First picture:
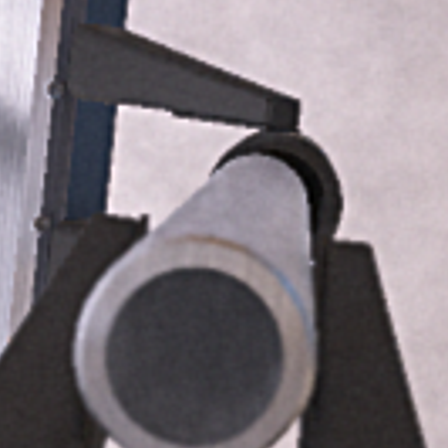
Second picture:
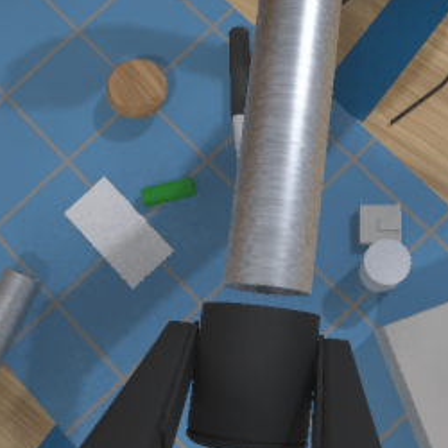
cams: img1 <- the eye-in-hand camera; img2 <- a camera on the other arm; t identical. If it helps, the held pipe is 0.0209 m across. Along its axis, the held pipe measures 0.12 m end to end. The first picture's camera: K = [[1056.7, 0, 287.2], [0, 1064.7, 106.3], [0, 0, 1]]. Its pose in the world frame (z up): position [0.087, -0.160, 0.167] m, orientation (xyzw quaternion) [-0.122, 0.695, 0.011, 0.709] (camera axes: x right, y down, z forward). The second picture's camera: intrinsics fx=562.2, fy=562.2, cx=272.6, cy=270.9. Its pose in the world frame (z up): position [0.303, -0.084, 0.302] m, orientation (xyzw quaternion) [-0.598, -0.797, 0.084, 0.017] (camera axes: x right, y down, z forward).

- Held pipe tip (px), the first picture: (255, 207)
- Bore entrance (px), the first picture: (273, 202)
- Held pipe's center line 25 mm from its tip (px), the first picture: (249, 222)
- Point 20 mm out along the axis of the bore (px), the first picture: (270, 214)
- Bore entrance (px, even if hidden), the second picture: (261, 309)
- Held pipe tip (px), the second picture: (266, 290)
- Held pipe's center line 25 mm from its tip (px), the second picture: (278, 188)
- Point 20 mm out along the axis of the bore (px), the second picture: (271, 229)
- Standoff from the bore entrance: 4 mm
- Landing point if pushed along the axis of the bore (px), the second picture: (264, 309)
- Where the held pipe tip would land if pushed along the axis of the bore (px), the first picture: (256, 205)

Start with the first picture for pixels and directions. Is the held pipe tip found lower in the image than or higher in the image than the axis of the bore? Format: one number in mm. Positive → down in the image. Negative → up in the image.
0

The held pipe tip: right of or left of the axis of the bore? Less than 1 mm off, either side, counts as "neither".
Left

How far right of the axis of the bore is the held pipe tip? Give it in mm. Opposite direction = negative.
-4
